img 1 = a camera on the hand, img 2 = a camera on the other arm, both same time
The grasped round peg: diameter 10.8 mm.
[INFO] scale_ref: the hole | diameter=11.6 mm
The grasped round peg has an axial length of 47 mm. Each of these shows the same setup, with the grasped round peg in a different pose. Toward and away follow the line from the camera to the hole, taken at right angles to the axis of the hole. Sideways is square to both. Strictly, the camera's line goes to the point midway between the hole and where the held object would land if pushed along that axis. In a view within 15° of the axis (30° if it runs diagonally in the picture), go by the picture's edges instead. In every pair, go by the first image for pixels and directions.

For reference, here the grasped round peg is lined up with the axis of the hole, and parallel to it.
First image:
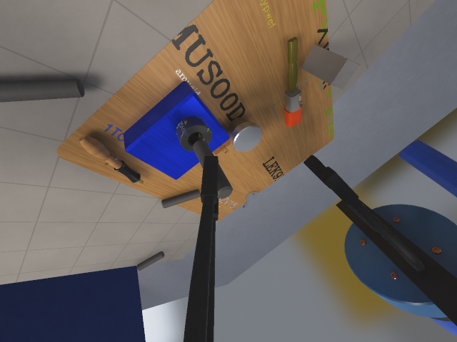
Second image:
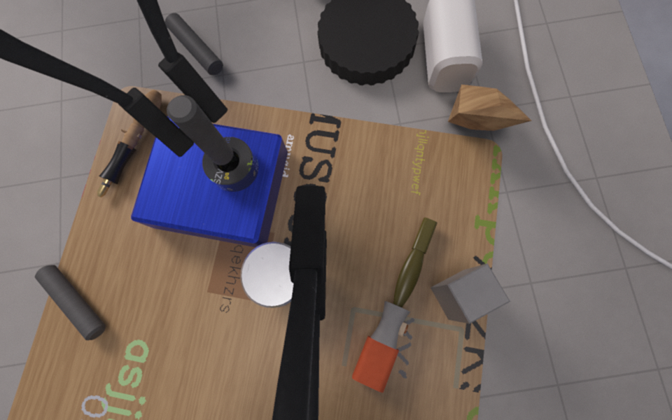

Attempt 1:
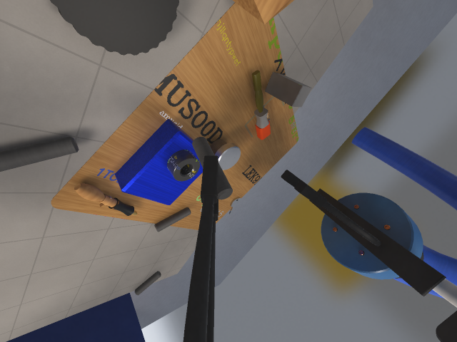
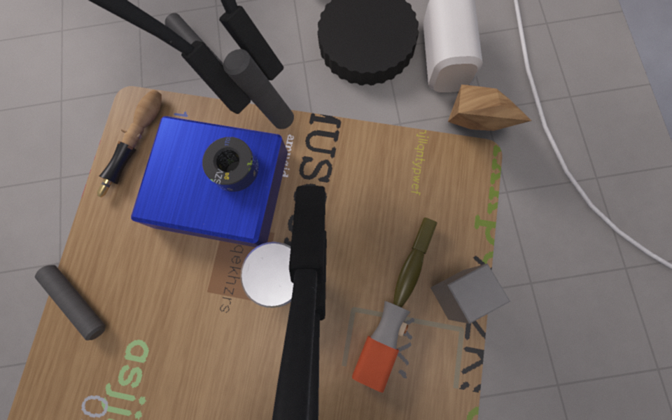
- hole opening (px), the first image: [187, 170]
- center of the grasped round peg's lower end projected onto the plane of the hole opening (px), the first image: [193, 135]
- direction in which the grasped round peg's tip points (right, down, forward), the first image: [-0.40, -0.75, 0.52]

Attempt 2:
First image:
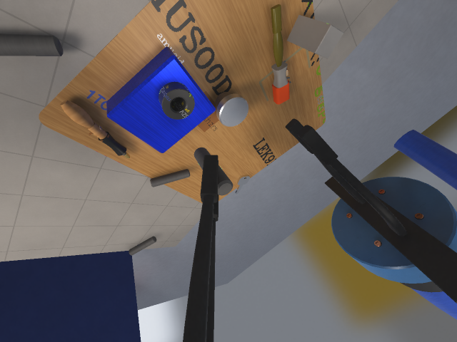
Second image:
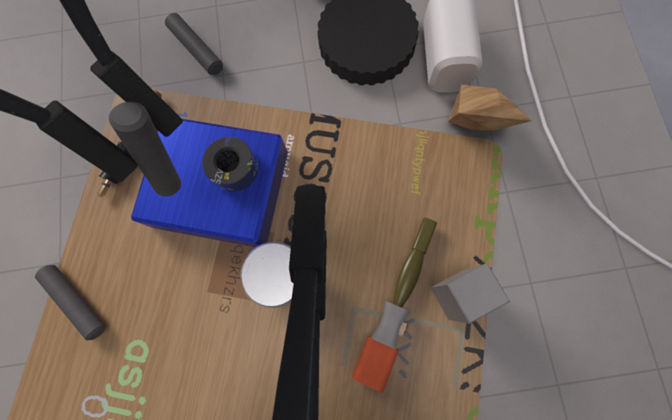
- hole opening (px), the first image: [179, 105]
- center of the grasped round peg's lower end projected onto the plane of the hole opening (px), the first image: [189, 130]
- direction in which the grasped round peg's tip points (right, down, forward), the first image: [-0.39, -0.49, 0.78]
